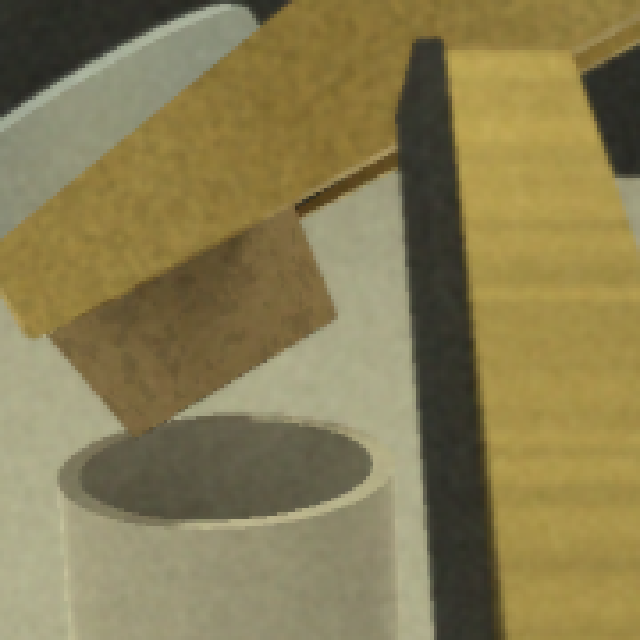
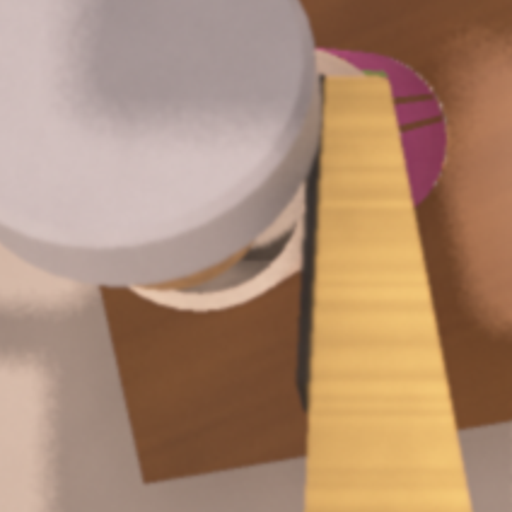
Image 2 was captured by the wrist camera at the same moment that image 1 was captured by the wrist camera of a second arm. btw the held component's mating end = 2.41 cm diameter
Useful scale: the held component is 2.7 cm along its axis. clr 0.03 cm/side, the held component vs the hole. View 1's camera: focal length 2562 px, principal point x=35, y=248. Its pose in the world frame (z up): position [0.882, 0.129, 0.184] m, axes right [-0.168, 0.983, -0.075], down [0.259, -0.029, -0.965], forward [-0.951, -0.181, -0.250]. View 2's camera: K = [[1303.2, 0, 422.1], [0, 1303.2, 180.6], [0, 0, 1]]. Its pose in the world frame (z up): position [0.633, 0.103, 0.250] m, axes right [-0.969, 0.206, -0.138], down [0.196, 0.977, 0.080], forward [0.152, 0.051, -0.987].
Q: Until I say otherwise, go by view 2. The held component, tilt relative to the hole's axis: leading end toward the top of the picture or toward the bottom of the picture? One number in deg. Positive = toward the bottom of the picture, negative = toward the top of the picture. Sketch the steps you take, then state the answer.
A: Leading end at x=172, y=202
20 mm back along its center line: x=134, y=105
If it were straight, that would be at x=98, y=224
The difference has a component of 106.4 px toward the top of the picture
At about 11.13 px/mm, that's 106.4 / 11.13 = 9.6 mm
Its rear end leans asin(9.6 / 20) = 29° that way, so its leading end points toward the bottom of the picture
Answer: 29
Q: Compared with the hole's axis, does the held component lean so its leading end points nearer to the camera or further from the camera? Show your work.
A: Leading end at x=172, y=202
20 mm back along its center line: x=134, y=105
If it were straight, that would be at x=98, y=224
The difference has a component of 54.4 px nearer to the camera
At about 10.59 px/mm, that's 54.4 / 10.59 = 5.1 mm
Its rear end leans asin(5.1 / 20) = 15° that way, so its leading end points further from the camera
Answer: further
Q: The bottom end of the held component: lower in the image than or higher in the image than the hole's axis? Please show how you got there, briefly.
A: Leading end at x=172, y=202, hole at x=195, y=183
Gap along the axis ≈ 8.0 mm
Pushed straight in, it lands at x=195, y=195
Its miss has a component of 12.5 px toward the bottom of the picture
Scale that way ≈ 9.06 px/mm
Offset = 12.5 / 9.06 = 1.4 mm
Answer: lower
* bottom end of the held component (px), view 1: x=236, y=378
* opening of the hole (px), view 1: x=225, y=467
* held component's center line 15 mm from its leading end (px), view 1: x=143, y=224
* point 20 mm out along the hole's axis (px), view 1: x=211, y=238
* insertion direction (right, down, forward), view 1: [0.07, 0.97, 0.25]
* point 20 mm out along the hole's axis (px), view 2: x=129, y=200
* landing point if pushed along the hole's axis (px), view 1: x=241, y=468
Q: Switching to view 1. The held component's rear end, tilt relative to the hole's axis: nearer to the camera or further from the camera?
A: further
